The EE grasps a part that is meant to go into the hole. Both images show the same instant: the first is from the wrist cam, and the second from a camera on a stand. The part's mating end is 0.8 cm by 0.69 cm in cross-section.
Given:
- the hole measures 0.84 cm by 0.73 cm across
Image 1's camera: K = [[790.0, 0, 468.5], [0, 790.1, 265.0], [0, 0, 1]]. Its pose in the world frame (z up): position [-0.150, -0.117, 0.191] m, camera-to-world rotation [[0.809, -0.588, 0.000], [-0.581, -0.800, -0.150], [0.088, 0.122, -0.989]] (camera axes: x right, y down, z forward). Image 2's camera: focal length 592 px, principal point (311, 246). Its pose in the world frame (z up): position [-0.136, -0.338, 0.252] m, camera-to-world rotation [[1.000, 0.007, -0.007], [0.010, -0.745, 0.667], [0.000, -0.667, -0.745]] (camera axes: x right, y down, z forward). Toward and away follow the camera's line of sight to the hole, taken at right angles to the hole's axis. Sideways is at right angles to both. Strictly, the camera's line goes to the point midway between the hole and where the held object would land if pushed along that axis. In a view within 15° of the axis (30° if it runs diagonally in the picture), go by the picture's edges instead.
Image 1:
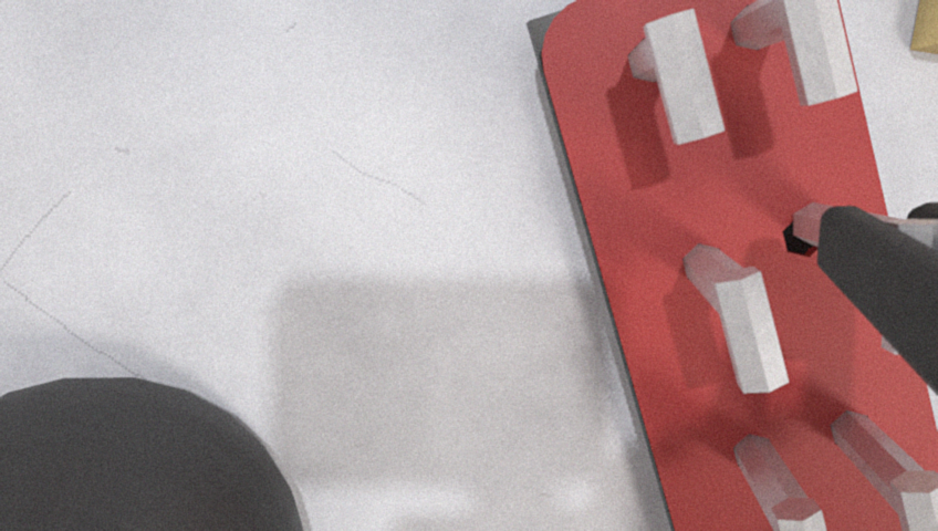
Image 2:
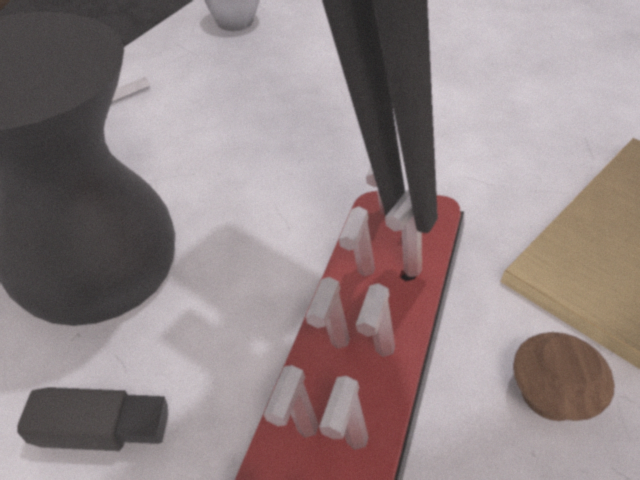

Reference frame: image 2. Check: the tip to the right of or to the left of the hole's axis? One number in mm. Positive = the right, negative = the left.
2
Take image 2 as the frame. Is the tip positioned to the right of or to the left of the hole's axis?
right
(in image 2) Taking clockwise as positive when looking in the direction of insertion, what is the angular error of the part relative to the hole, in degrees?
14.5°
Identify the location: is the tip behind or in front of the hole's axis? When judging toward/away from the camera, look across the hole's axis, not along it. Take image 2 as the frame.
behind
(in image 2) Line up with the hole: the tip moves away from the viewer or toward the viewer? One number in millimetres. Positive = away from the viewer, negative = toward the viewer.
-2
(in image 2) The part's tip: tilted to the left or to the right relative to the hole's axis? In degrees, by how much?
left, 2.8 degrees
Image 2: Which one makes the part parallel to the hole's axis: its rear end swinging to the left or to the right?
left
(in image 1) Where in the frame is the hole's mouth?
(804, 236)
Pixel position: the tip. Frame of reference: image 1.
(811, 223)
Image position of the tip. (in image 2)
(412, 271)
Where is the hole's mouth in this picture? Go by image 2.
(407, 274)
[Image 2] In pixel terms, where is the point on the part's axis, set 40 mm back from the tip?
(410, 202)
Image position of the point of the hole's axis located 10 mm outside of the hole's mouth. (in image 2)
(406, 259)
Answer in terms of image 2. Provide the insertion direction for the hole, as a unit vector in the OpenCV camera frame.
[0.19, 0.70, 0.69]
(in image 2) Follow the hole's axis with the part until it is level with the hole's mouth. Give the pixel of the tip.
(412, 271)
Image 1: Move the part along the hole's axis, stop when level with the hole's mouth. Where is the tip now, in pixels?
(810, 223)
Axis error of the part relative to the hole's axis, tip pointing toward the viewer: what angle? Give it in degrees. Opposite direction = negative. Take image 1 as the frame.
1.1
